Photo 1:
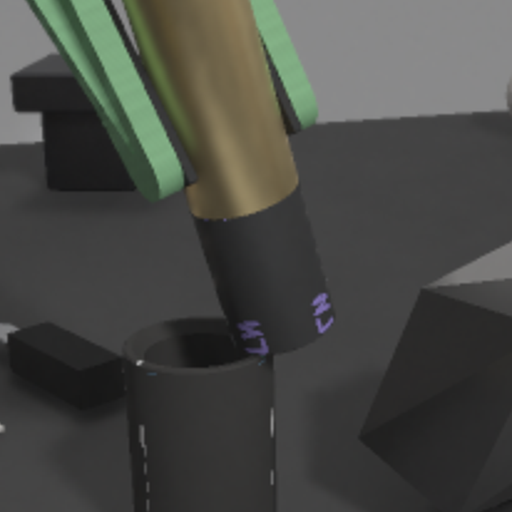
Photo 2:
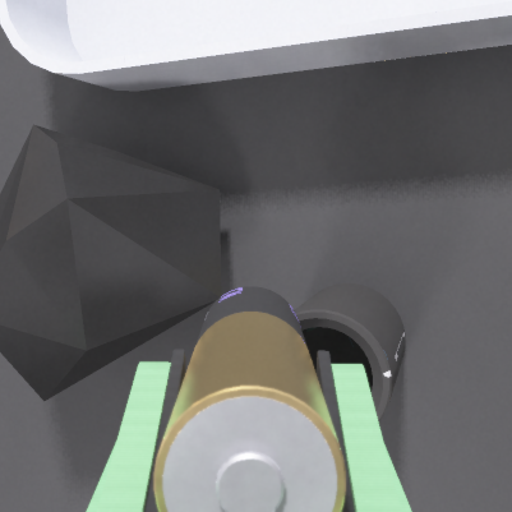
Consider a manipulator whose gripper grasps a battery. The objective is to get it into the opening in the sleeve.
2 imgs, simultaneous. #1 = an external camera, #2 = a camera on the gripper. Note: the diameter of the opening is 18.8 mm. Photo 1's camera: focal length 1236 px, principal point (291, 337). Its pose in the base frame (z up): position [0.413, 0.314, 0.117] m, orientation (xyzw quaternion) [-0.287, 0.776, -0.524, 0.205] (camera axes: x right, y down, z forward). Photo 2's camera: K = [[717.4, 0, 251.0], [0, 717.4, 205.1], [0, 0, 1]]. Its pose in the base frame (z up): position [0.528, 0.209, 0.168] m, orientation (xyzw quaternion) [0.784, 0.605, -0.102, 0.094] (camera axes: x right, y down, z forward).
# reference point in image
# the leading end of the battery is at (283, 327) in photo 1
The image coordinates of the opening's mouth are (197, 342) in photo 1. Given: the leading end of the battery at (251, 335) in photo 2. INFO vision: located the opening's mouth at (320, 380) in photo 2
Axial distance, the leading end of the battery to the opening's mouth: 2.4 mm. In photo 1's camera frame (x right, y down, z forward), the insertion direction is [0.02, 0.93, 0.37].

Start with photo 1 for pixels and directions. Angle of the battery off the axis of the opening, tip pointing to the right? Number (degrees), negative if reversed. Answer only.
+14
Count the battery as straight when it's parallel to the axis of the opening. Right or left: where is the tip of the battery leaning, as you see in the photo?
right
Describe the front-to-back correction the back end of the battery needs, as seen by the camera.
Leaning away from the camera
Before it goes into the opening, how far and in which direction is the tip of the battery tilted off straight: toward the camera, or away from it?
8° away from the camera
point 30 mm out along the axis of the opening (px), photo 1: (189, 171)
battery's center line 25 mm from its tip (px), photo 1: (245, 196)
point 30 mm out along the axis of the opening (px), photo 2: (282, 433)
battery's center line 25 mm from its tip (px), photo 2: (251, 371)
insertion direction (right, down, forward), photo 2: [0.27, -0.02, 0.96]
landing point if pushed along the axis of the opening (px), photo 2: (254, 332)
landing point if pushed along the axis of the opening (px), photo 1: (284, 340)
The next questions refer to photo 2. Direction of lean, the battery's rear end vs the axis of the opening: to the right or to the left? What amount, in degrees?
16° right
